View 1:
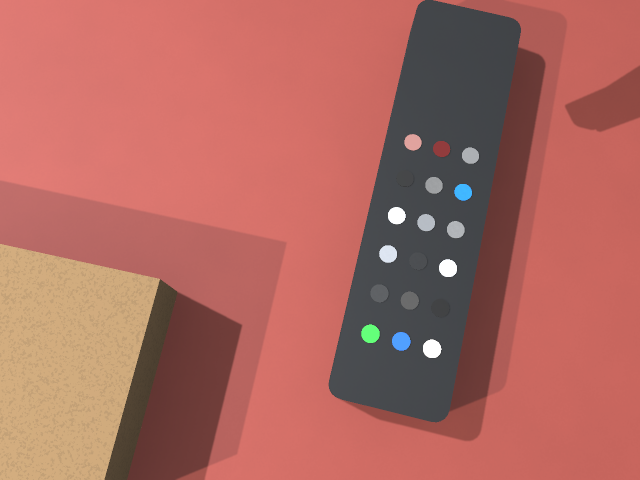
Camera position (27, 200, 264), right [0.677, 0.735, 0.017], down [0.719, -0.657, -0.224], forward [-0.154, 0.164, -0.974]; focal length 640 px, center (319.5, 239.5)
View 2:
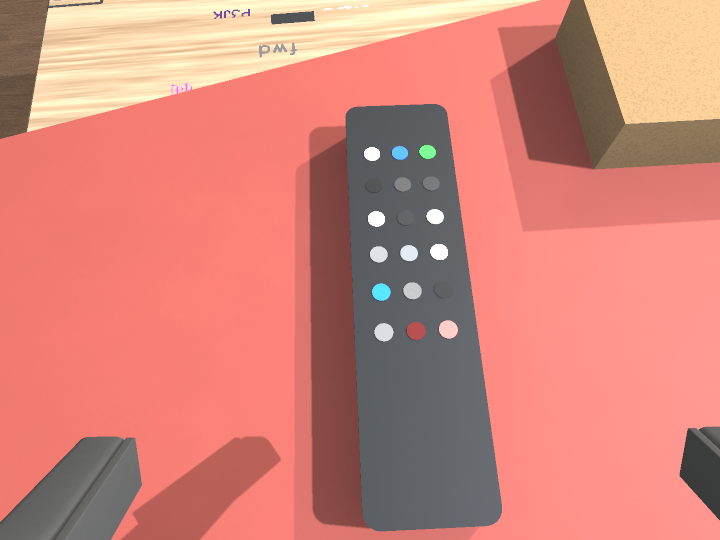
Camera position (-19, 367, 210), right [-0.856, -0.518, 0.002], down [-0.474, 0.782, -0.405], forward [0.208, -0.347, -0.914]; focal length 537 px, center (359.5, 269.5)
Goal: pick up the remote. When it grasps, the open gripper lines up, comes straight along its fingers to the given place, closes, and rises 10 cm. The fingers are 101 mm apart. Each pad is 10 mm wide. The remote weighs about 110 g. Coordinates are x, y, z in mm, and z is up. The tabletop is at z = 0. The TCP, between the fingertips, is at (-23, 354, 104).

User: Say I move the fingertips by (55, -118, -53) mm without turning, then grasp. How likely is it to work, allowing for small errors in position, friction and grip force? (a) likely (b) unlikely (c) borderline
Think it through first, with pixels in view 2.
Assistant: Open fingertips: (288, 105) and (558, 102)
Their height above the table: 52 mm
Way in: clear.
Between the pads: nothing. They close 39 mm short of it.
Answer: b

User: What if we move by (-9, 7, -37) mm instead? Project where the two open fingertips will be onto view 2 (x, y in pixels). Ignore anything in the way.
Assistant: (207, 521) and (627, 513)

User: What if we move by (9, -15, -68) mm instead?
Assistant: (230, 420) and (551, 414)

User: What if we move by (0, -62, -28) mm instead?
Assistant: (328, 262) and (696, 256)
